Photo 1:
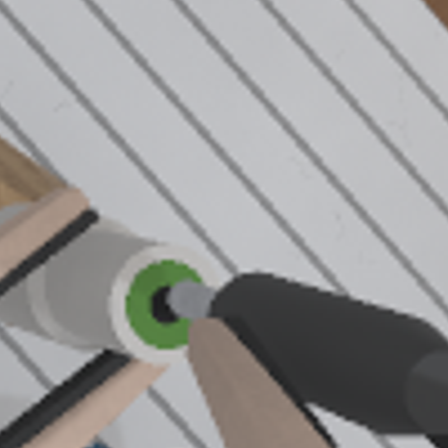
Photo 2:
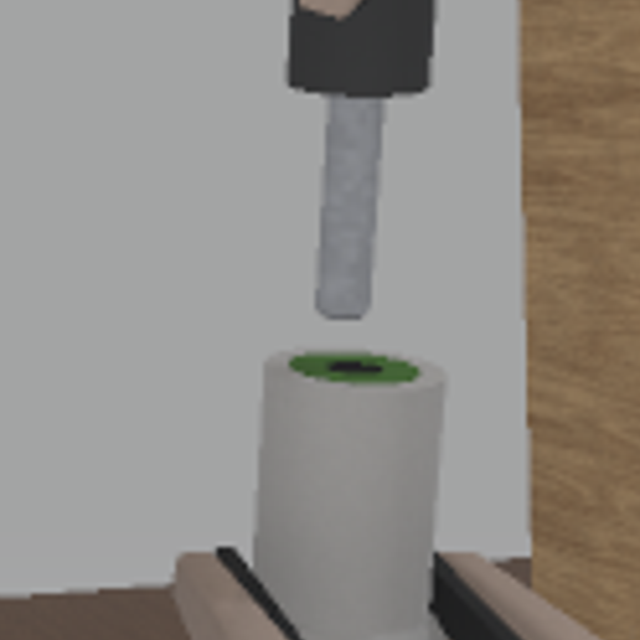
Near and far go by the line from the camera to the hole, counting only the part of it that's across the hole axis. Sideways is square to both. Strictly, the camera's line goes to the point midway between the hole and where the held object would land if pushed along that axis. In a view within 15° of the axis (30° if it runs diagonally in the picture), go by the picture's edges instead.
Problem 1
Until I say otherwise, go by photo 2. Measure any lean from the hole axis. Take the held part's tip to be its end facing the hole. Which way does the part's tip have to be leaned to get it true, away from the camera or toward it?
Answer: Toward
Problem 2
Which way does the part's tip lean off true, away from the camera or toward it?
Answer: Away
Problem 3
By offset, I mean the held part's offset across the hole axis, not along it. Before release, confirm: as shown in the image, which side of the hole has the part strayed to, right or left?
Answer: Left
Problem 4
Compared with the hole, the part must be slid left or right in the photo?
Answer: Right
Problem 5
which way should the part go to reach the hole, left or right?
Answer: right
